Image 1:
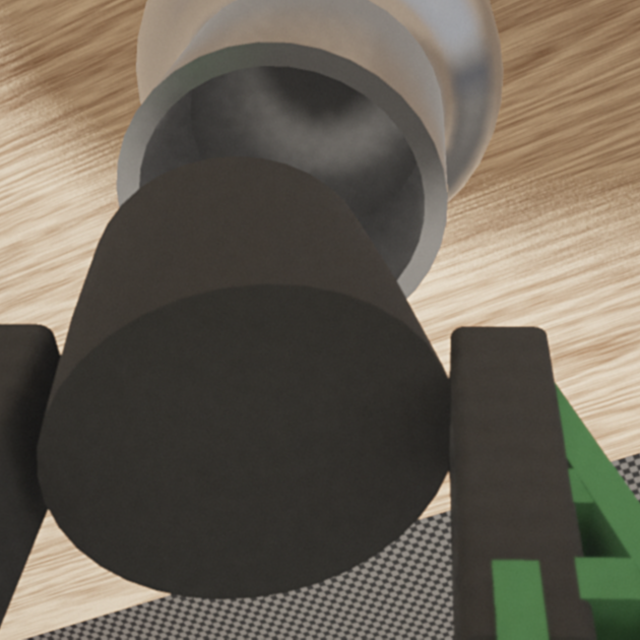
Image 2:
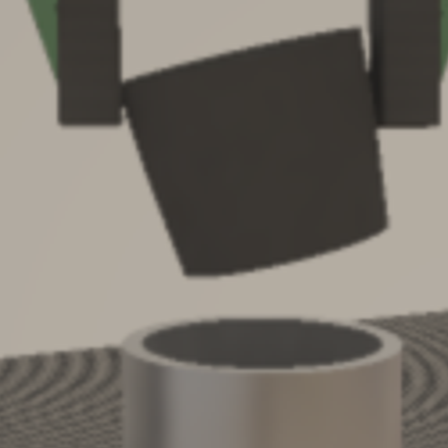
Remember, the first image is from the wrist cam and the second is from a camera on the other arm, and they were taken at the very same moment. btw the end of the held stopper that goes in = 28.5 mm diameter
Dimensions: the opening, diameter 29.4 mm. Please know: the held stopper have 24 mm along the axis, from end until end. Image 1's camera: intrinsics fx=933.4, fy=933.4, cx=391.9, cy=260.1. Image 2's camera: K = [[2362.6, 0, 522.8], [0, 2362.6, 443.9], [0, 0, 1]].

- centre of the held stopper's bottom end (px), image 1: x=235, y=281
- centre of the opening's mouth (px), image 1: x=282, y=205
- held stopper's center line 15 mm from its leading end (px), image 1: x=248, y=381
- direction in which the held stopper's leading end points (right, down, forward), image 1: [-0.21, -0.52, 0.83]
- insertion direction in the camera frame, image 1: [0.03, -0.48, 0.88]
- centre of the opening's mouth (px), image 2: x=263, y=342
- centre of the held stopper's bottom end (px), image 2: x=286, y=249
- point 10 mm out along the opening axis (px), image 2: x=263, y=261
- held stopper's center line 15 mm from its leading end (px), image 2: x=256, y=129
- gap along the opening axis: 11 mm
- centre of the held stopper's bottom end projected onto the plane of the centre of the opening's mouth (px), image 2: x=286, y=337
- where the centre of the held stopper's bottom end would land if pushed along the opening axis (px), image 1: x=254, y=228
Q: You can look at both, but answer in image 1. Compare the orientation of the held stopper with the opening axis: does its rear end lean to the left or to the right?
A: right
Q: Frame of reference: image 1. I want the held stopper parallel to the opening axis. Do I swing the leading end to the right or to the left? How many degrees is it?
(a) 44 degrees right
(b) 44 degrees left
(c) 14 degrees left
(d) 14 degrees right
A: d
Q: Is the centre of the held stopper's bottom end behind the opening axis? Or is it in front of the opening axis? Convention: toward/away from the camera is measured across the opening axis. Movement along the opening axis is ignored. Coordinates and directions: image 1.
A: behind
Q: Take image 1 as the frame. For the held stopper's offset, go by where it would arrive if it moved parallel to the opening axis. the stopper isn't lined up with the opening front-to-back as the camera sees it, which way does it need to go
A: forward, toward the camera
